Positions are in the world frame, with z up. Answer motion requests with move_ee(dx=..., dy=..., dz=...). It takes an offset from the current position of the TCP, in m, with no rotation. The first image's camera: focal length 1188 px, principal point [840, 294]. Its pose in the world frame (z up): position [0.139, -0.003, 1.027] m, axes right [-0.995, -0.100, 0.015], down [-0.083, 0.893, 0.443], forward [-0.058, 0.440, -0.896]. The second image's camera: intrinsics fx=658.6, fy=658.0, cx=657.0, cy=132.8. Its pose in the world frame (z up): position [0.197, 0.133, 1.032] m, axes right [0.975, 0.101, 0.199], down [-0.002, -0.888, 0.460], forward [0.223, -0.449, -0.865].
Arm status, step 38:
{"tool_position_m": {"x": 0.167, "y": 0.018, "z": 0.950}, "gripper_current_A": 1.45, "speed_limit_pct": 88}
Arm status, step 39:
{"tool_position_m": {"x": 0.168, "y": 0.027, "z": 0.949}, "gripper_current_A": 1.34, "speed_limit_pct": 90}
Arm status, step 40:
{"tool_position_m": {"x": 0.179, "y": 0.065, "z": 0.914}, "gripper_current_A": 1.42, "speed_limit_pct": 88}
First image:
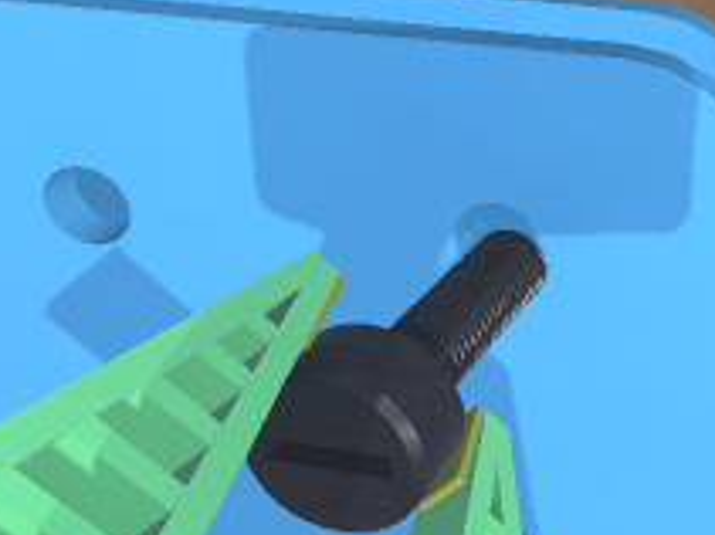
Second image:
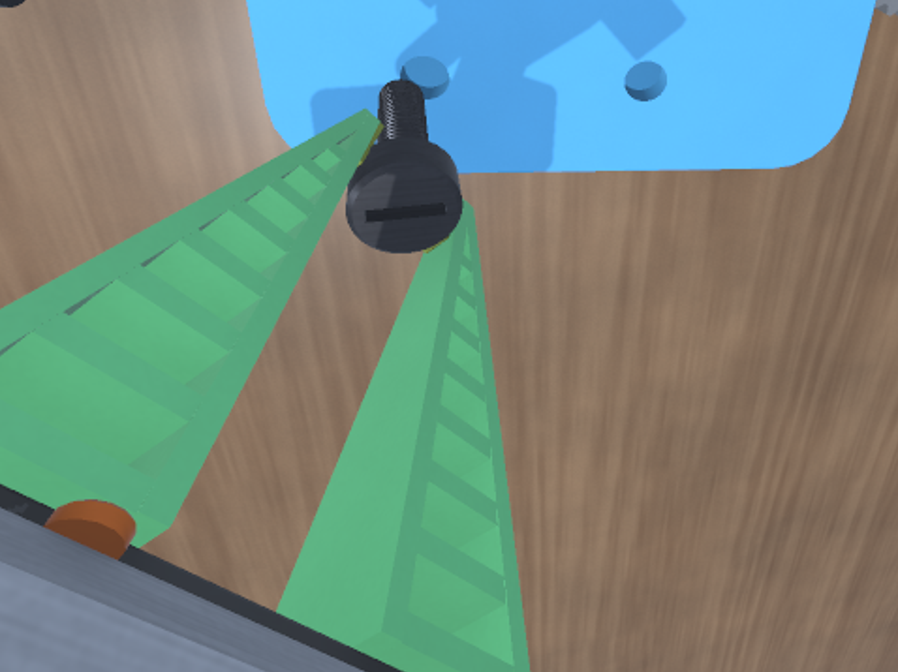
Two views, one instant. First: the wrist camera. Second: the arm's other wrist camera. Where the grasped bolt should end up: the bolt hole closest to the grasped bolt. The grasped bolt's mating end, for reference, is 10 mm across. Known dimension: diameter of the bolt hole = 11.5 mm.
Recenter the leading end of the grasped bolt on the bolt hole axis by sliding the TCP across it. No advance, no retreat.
move_ee(dx=0.004, dy=0.001, dz=0.000)

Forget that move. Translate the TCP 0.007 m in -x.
move_ee(dx=-0.007, dy=0.000, dz=0.000)
